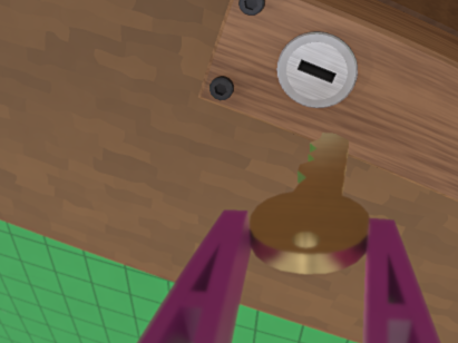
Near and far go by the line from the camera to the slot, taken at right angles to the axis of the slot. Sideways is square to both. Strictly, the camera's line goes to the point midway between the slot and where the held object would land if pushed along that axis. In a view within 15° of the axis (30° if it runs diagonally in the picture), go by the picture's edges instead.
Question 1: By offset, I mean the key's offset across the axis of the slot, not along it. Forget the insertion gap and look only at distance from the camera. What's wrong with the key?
Too far from the camera.

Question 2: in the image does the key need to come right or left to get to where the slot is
left

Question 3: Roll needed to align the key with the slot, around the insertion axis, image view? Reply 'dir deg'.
cw 19

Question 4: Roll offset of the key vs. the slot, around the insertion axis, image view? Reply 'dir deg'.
ccw 19

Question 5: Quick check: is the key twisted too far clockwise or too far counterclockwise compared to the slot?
counterclockwise

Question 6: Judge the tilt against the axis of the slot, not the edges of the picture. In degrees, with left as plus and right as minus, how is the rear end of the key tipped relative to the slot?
-2°

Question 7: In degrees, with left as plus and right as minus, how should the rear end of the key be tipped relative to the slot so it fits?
+2°

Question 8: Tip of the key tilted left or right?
Left
